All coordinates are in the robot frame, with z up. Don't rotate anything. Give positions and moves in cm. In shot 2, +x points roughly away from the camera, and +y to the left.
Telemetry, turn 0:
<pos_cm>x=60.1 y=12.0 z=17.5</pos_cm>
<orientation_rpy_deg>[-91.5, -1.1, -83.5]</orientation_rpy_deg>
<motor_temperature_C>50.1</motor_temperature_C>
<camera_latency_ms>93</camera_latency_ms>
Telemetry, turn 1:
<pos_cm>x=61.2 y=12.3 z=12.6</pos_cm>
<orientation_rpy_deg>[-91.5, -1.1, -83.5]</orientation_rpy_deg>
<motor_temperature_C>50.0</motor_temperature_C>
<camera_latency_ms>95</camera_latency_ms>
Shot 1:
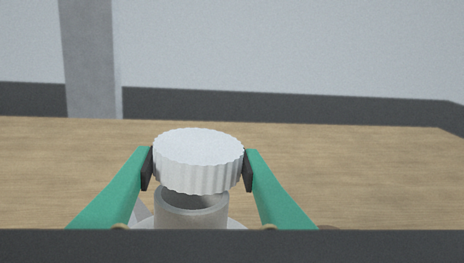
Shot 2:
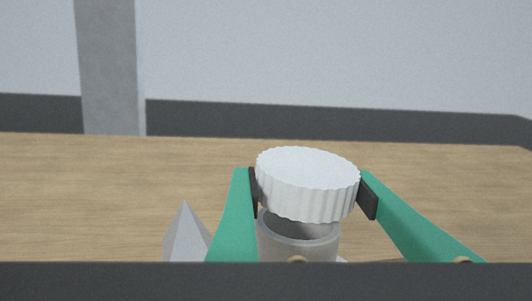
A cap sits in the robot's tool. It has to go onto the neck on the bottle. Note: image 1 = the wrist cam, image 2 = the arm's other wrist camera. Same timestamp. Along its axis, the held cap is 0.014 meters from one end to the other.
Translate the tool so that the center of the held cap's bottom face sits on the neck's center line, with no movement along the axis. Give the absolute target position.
x=60.7 y=12.4 z=12.6
